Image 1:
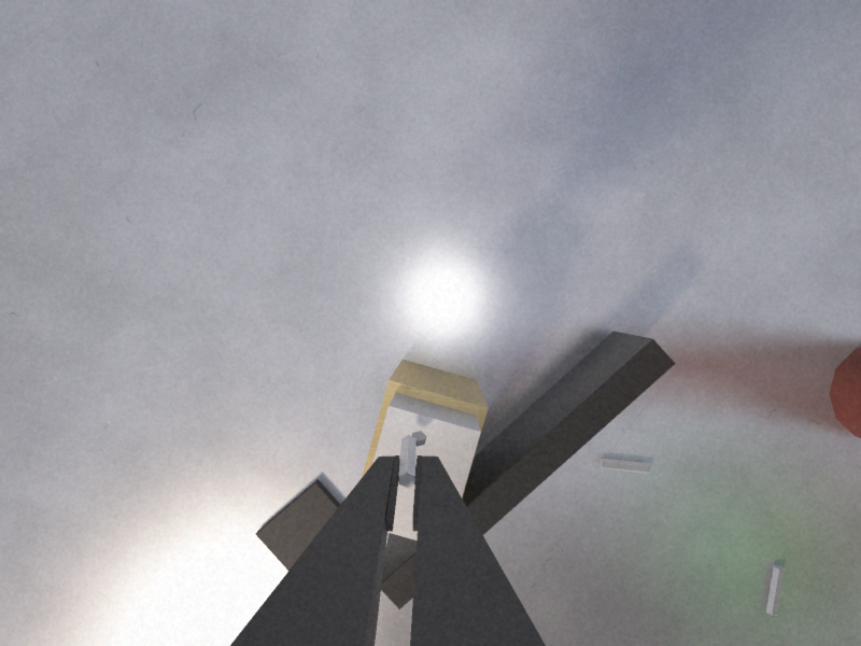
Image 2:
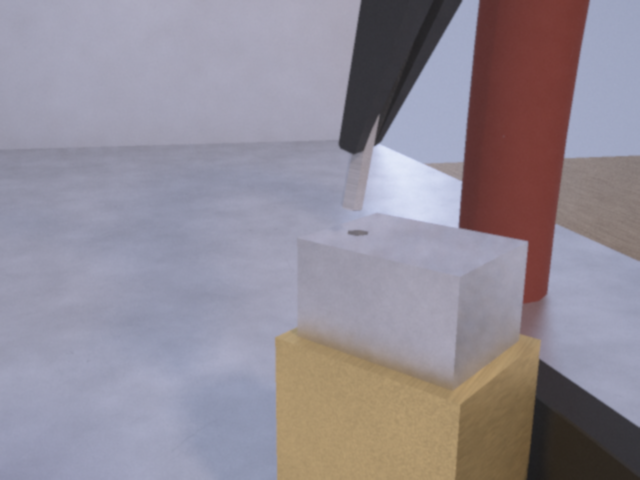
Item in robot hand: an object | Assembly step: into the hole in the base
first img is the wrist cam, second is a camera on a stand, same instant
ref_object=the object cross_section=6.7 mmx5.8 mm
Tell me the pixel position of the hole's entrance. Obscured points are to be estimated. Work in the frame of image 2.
[357, 232]

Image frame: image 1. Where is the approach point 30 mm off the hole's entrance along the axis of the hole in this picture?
[414, 461]

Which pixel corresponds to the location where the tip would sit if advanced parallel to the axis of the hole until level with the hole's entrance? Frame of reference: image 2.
[350, 235]

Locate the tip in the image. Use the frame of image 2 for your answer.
[351, 208]

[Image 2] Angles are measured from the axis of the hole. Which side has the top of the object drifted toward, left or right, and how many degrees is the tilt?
Right, 9°

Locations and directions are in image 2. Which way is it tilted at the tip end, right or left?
left

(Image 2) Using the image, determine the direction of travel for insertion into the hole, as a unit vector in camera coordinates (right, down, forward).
[-0.01, 0.96, 0.28]

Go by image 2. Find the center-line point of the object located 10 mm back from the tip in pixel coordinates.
[357, 174]

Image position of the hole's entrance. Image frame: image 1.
[418, 438]

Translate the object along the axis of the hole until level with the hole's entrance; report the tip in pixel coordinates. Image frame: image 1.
[410, 436]

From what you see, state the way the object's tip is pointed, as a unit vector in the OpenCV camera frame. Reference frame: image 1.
[-0.03, -0.19, 0.98]

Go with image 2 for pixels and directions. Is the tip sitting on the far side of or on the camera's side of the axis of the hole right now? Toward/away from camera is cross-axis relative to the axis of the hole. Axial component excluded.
camera's side

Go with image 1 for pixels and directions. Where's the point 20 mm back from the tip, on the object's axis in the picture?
[407, 465]

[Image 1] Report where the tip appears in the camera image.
[408, 442]

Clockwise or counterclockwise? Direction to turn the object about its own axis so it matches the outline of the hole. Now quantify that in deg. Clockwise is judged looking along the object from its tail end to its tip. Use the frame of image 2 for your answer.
16° clockwise

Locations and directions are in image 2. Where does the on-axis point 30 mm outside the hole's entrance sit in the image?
[359, 131]
